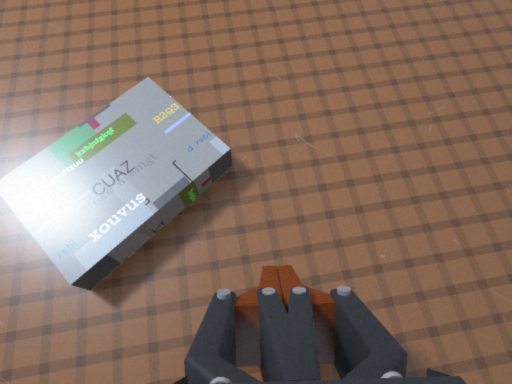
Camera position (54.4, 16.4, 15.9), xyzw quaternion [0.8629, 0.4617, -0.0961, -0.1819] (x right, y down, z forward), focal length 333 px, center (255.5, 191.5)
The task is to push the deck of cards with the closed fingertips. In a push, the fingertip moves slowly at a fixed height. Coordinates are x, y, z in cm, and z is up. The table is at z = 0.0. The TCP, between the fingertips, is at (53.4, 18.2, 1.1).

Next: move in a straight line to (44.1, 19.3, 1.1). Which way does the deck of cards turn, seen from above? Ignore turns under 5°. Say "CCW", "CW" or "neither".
CCW

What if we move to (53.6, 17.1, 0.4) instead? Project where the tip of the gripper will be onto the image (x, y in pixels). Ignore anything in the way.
(258, 310)
